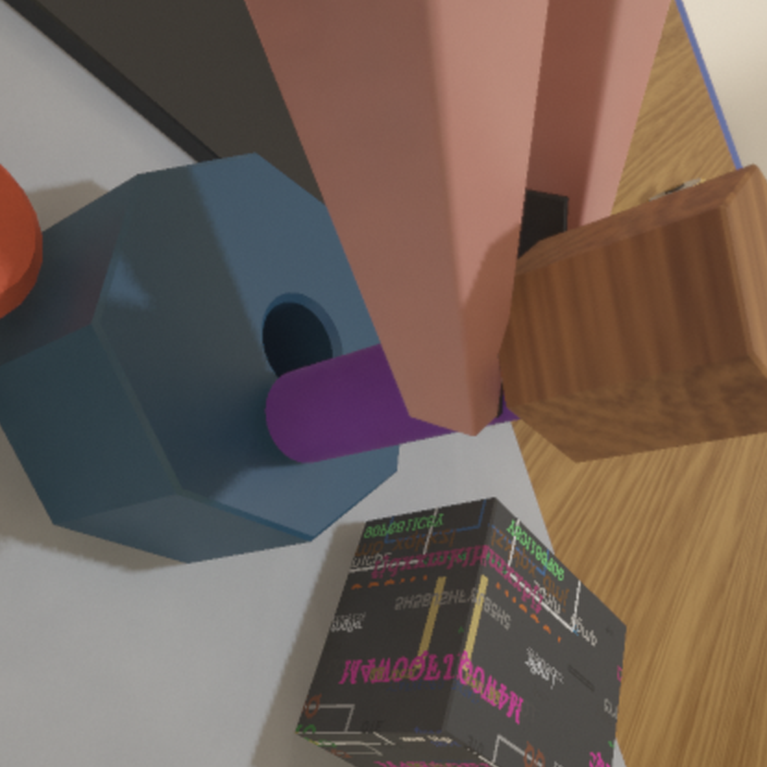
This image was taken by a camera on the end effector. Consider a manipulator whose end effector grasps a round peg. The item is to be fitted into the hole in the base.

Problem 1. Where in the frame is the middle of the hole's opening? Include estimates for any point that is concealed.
(304, 344)

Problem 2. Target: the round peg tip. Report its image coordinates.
(304, 416)

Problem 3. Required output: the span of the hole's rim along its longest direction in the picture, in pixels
94 px

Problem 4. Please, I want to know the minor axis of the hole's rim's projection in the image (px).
65 px

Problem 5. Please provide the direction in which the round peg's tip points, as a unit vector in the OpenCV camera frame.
[-0.78, 0.19, 0.60]

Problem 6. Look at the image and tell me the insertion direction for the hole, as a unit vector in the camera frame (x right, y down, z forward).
[-0.82, 0.23, 0.53]

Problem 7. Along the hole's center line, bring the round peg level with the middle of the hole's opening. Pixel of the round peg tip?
(295, 419)

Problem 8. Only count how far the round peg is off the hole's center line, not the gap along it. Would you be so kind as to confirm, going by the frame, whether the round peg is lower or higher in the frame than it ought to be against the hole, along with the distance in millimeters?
Lower, 13 mm

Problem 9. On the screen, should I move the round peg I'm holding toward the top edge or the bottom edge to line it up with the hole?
top

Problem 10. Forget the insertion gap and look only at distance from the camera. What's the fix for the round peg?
Move it away from the camera.

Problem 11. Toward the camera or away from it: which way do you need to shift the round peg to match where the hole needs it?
Away

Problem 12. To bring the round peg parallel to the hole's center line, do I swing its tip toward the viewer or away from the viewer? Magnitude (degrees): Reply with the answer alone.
toward, 4.8 degrees

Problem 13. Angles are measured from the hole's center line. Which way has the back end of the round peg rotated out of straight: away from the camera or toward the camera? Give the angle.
Toward the camera, 4.8°
